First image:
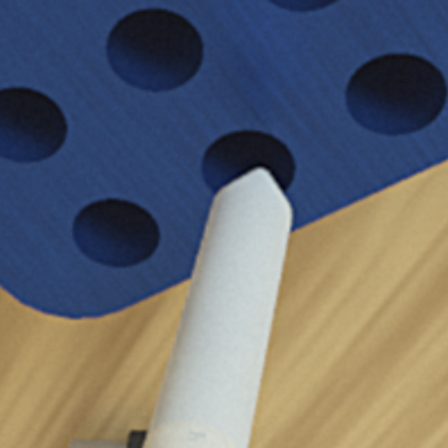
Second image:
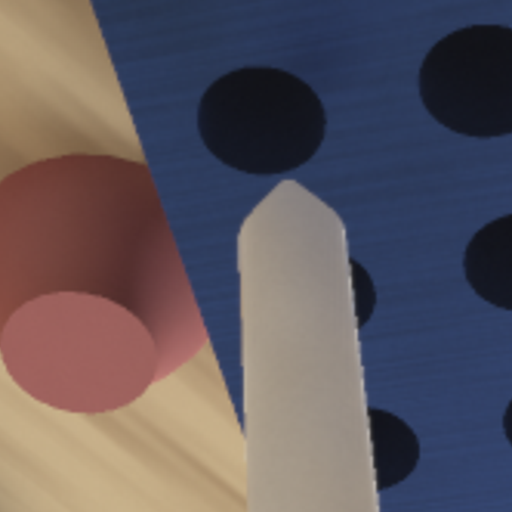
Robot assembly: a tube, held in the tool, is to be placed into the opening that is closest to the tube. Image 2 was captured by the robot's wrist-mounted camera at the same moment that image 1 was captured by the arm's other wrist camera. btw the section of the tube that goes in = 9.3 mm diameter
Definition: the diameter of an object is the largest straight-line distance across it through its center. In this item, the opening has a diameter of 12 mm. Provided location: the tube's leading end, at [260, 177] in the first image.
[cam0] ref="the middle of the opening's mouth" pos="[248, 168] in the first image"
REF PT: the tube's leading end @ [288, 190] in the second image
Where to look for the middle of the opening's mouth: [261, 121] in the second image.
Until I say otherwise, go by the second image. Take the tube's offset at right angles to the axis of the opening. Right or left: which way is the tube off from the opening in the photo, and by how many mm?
Right, 3.2 mm

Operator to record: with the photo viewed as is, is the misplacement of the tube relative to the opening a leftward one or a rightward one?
Rightward

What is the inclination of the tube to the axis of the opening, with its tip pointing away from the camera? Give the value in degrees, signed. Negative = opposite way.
5

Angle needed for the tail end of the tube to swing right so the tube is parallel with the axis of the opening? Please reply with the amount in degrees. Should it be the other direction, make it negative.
-6

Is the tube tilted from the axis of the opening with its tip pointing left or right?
left

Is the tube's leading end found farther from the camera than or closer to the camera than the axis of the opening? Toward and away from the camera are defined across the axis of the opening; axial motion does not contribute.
farther

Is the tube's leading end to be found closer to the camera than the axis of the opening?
no
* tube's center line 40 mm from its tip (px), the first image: [209, 388]
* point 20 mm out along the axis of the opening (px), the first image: [244, 268]
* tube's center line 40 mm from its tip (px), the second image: [310, 481]
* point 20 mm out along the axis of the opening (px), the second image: [243, 254]
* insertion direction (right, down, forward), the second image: [0.09, -0.58, 0.81]
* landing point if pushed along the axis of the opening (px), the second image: [293, 146]
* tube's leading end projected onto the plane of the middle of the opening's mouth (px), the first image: [260, 144]

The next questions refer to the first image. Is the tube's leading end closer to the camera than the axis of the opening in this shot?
yes

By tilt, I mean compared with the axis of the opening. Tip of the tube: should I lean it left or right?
Left.

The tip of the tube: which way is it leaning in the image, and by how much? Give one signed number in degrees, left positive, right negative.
-6°

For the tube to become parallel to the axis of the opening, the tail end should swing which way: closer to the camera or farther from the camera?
farther
